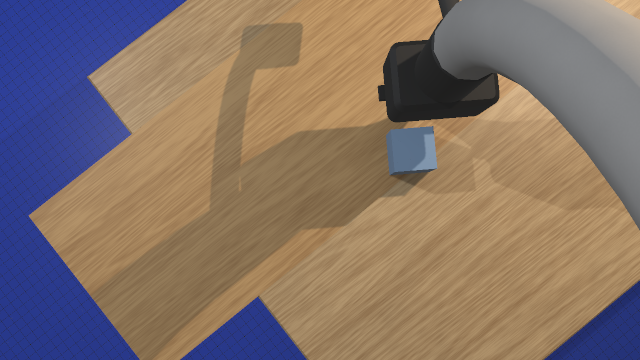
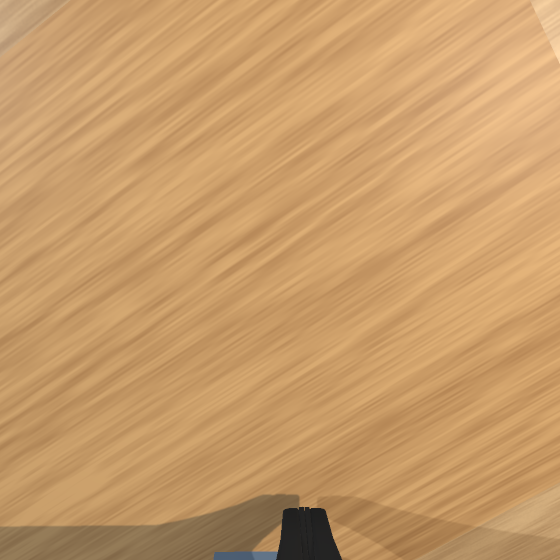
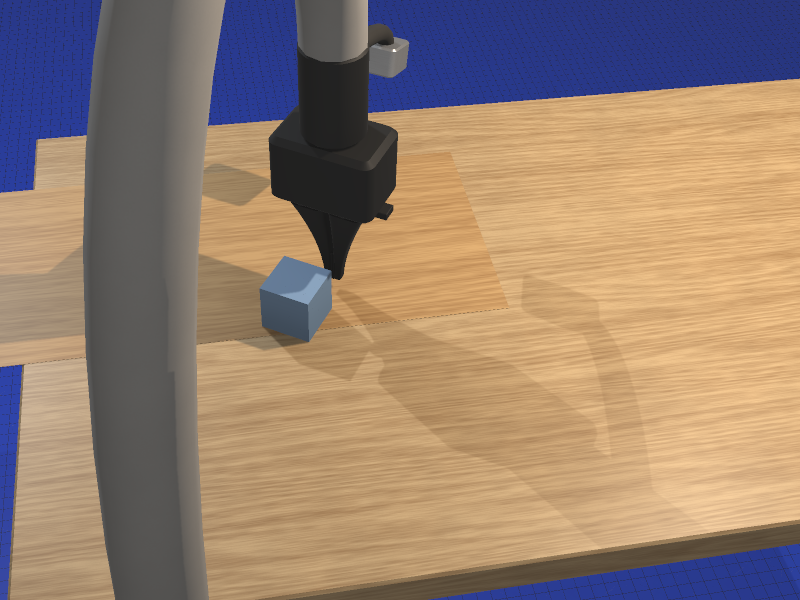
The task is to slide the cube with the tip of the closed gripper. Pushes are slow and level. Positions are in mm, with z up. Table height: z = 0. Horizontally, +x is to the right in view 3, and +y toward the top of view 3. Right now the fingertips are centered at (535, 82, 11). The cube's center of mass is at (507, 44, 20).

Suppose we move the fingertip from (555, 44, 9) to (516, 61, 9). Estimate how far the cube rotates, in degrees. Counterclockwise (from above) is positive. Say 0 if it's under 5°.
43
